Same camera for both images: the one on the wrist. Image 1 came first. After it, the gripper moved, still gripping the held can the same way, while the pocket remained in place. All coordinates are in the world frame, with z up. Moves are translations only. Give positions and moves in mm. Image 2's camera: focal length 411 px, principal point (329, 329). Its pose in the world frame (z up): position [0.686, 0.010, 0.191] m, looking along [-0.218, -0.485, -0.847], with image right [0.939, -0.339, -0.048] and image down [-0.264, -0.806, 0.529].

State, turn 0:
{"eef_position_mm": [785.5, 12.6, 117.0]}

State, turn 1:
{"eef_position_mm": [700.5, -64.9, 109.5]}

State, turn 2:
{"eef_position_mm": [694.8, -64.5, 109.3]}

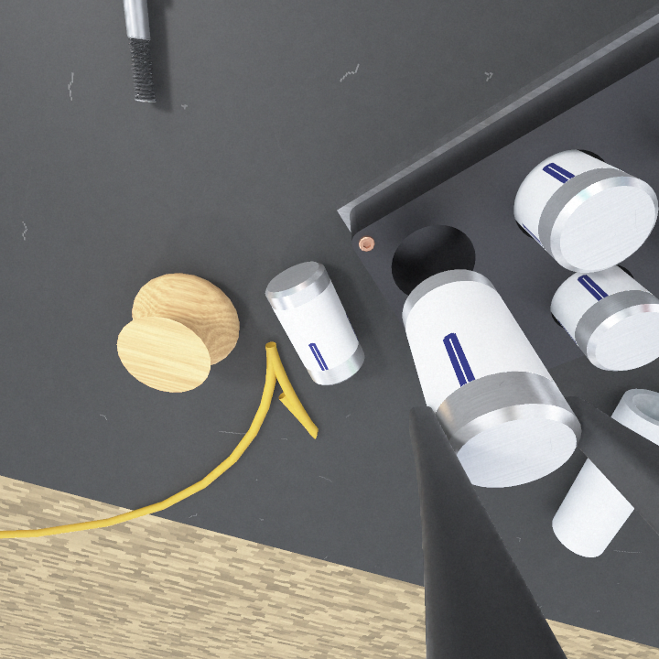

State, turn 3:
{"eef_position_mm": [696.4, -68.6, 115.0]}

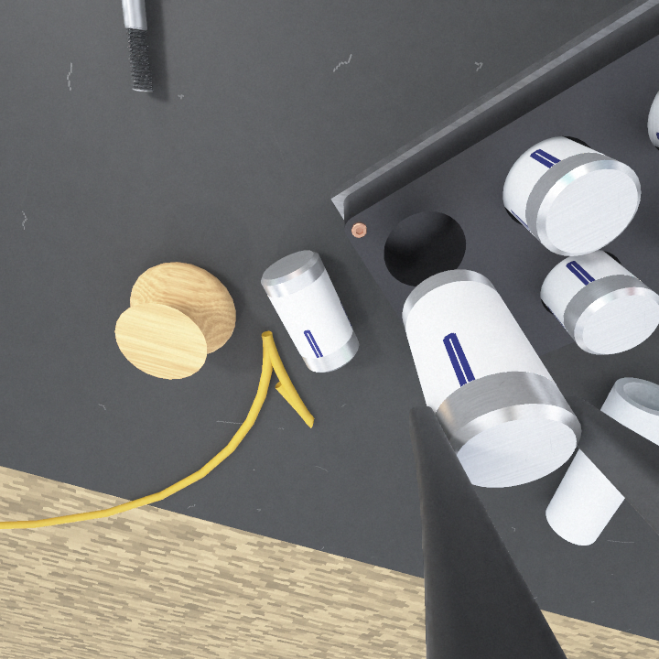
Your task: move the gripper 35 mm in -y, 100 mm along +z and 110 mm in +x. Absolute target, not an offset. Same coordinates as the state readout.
[806.4, -103.6, 215.0]

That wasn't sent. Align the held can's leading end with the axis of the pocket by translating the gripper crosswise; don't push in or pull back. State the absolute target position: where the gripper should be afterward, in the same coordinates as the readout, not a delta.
[696.3, -67.2, 115.1]

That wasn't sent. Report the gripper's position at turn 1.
[700.5, -64.9, 109.5]
